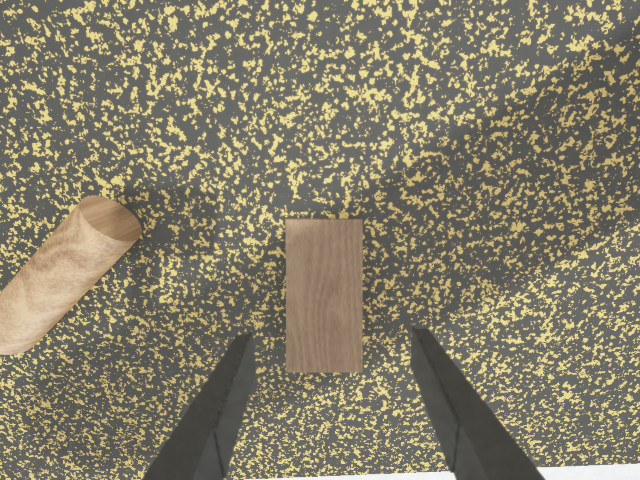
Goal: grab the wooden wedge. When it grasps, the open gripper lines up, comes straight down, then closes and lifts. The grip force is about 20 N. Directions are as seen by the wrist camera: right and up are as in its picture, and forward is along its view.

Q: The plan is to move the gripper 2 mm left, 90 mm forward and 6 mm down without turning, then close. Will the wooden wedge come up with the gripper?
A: Yes

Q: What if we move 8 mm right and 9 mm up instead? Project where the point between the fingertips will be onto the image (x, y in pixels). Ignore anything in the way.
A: (353, 323)

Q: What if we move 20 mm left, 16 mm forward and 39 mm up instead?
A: (282, 240)

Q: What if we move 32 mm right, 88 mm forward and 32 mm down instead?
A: (377, 352)

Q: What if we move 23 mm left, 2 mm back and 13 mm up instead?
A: (265, 313)

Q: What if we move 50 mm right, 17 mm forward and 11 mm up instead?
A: (452, 308)

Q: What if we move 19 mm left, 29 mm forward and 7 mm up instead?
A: (287, 310)

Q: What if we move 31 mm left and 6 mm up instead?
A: (245, 332)

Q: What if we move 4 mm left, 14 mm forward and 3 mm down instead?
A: (321, 343)
